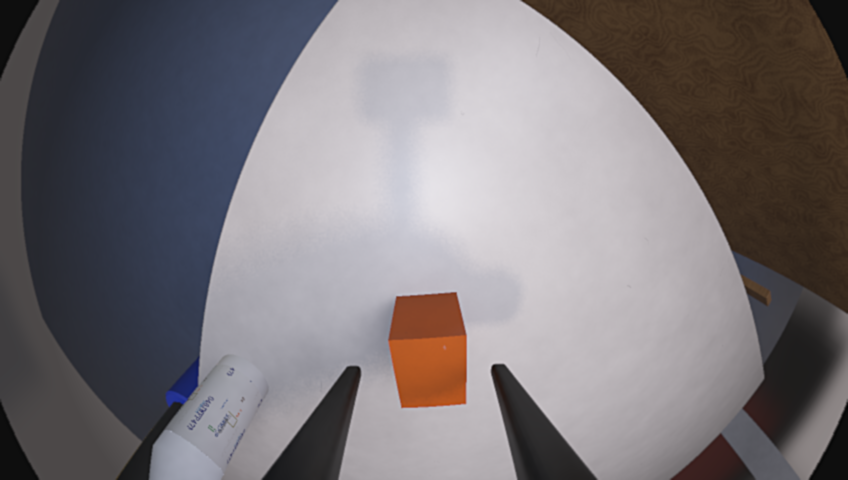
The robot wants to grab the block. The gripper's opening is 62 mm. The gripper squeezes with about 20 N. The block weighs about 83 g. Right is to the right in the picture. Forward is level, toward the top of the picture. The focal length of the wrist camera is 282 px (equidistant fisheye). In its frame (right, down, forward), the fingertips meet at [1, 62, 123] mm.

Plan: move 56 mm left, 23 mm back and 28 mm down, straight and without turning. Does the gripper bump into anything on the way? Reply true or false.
true

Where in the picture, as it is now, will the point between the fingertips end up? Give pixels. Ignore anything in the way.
[335, 364]

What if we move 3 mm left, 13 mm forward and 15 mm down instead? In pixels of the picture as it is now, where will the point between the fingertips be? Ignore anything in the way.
[419, 332]

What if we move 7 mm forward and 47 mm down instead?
[425, 310]
